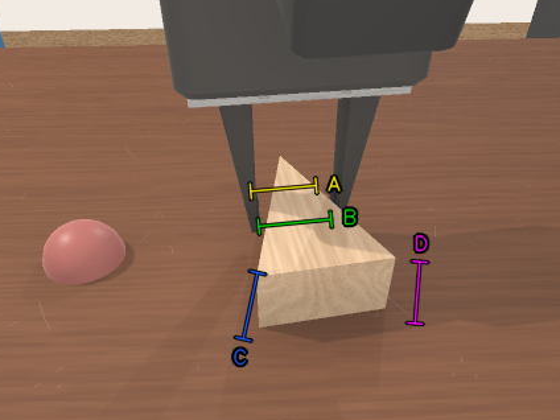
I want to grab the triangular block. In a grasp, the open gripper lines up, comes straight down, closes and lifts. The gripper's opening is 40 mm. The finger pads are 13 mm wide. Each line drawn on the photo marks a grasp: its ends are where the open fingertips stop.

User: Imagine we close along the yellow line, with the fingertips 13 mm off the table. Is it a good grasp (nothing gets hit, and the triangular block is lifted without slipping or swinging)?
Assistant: Yes.
